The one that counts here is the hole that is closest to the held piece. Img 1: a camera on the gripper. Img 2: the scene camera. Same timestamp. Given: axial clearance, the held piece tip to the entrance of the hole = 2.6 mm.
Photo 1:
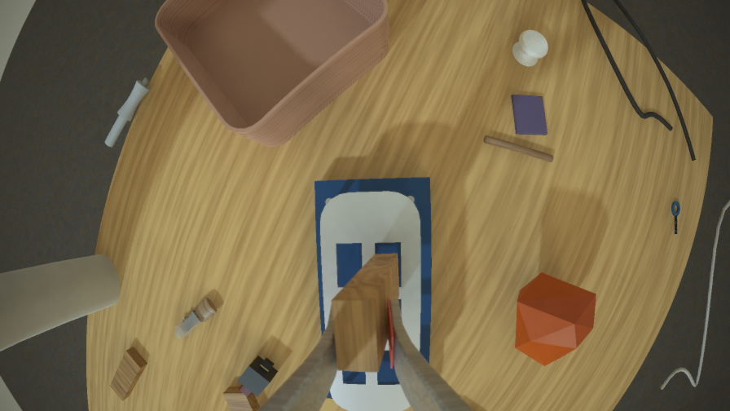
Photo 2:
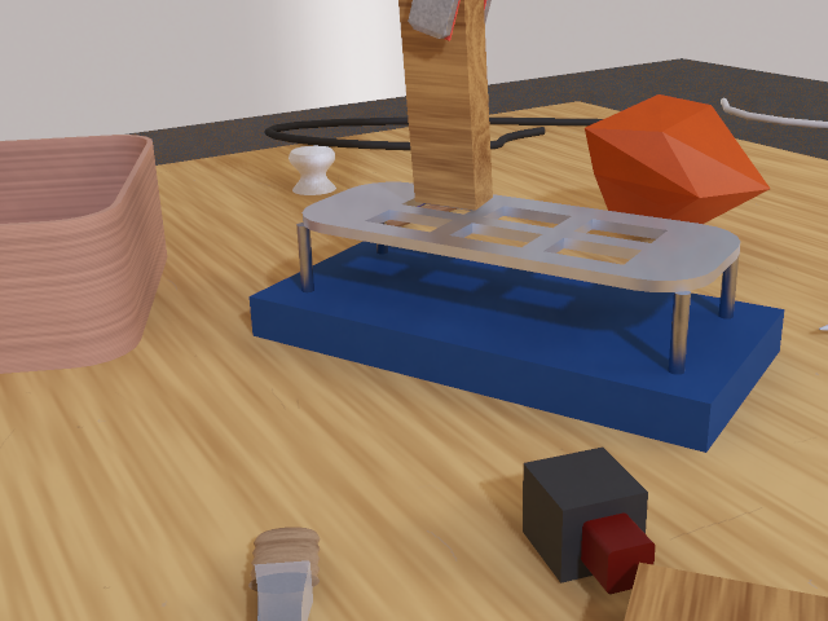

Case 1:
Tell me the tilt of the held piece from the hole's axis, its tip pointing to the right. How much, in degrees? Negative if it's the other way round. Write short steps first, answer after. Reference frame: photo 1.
Tip at x=387, y=274
50 mm back along its center line: x=374, y=299
If it were straight, that would be at x=385, y=299
The difference has a component of 10.4 px to the left
At about 2.21 px/mm, that's 10.4 / 2.21 = 4.7 mm
Its rear end leans asin(4.7 / 50) = 5° that way, so its tip points to the right
So: 5
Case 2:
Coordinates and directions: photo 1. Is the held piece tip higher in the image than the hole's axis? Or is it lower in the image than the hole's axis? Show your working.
Tip at x=387, y=274, hole at x=388, y=265
Gap along the axis ≈ 2.6 mm
Pushed straight in, it lands at x=387, y=273
Its miss has a component of 8.5 px toward the bottom of the picture
Scale that way ≈ 1.57 px/mm
Offset = 8.5 / 1.57 = 5.4 mm
So: Lower
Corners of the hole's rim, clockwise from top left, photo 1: x=374, y=242, x=400, y=242, x=401, y=286, x=375, y=287
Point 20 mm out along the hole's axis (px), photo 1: x=387, y=272
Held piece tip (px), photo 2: x=453, y=199
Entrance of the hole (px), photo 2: x=442, y=203
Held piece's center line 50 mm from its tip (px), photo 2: x=445, y=68
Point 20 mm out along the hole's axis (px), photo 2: x=441, y=152
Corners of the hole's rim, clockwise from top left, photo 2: x=400, y=204, x=423, y=194, x=485, y=203, x=464, y=214
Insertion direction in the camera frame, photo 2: [0.03, 0.92, 0.38]
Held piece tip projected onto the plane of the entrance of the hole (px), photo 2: x=453, y=206
